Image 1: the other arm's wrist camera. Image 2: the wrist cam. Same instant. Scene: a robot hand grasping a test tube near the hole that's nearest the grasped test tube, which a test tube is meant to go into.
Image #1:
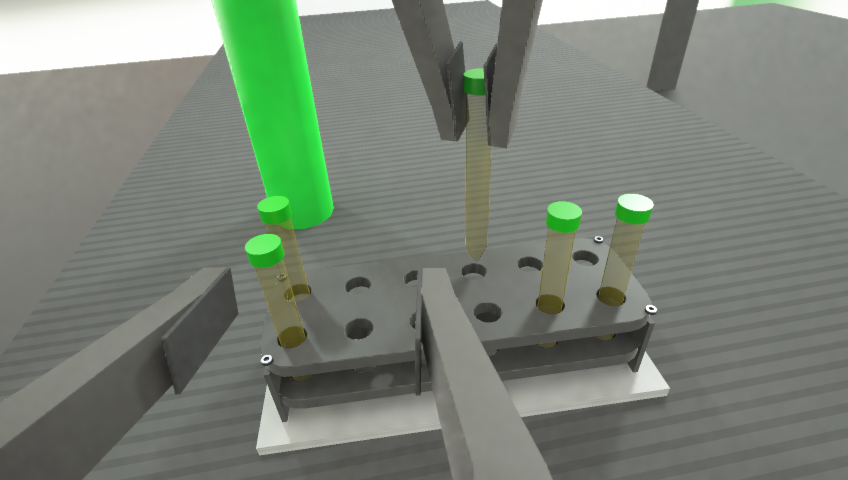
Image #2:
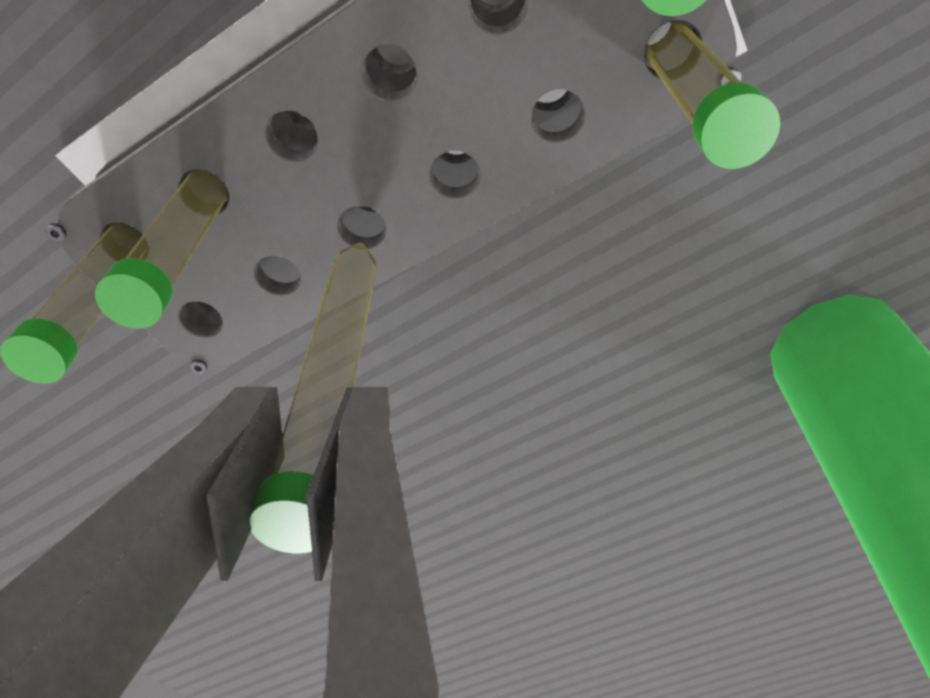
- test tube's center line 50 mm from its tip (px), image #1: [477, 187]
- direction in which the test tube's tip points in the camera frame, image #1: [0.05, 0.80, 0.59]
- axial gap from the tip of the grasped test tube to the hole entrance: 6 mm
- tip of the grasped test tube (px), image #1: [475, 259]
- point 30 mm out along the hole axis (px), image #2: [349, 277]

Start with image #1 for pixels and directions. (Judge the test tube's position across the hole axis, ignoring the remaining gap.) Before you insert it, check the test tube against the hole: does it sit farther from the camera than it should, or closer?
Farther
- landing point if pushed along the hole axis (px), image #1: [475, 267]

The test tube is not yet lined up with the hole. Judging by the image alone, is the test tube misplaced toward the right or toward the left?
Toward the right

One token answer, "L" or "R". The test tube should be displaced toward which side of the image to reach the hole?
L

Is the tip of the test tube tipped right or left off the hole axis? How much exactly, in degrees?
0°

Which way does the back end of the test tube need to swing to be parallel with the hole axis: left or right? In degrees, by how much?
0°
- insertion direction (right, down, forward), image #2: [0.01, -0.61, 0.79]
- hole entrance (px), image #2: [361, 227]
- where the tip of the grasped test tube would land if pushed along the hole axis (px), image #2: [362, 237]
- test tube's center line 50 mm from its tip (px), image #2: [336, 341]
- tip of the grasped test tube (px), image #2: [360, 247]
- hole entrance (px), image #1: [473, 271]
